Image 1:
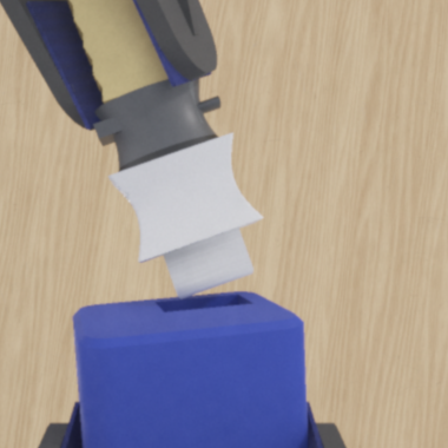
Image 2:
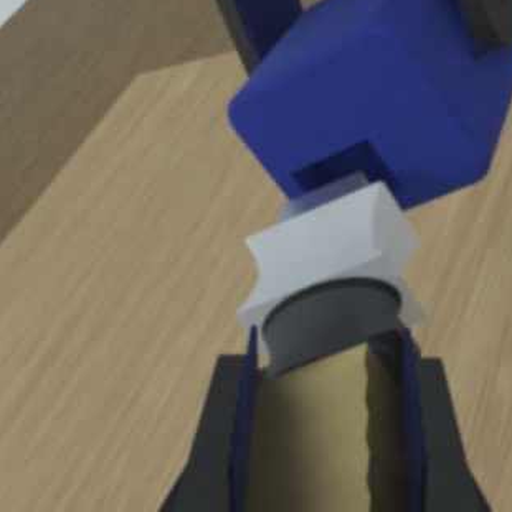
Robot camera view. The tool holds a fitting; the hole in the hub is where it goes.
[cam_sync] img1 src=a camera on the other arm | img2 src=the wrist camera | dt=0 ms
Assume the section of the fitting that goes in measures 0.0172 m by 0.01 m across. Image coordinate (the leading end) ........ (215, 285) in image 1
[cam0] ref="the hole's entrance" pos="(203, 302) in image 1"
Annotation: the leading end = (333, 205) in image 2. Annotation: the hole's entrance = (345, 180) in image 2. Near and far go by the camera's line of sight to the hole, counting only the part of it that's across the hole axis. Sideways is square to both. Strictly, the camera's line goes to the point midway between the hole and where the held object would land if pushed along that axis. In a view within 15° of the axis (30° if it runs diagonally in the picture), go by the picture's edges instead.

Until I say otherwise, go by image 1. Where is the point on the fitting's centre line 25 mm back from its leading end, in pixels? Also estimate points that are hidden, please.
(177, 179)

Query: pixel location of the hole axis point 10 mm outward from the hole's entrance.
(200, 257)

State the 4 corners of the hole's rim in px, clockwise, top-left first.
(154, 302), (238, 294), (254, 303), (164, 312)

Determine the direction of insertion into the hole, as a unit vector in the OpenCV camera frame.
[0.05, 0.99, 0.11]

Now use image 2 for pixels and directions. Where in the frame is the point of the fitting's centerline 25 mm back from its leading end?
(331, 297)

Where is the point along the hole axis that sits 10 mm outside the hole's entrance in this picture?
(328, 212)

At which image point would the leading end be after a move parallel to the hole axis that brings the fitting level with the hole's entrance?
(338, 195)

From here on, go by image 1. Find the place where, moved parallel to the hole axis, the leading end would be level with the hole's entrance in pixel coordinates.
(216, 299)

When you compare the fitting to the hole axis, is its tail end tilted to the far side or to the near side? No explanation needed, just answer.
Far side

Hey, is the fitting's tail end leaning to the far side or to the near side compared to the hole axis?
Far side

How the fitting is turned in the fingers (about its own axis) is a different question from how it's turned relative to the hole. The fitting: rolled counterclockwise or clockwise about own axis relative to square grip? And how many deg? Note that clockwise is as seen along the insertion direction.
29° counterclockwise

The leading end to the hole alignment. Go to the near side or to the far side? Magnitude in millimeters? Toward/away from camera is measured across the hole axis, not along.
3 mm to the near side

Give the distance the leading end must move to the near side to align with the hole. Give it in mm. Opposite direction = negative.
3

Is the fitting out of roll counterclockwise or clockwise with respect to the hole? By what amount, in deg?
9° clockwise

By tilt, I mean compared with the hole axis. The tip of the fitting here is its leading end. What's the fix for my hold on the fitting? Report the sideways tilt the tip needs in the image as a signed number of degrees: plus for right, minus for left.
-17°

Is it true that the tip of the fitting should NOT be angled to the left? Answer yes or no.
no

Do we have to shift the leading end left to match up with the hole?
Yes

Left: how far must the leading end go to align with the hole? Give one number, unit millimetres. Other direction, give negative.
3

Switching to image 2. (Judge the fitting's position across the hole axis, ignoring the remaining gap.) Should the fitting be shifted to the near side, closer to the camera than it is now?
Yes
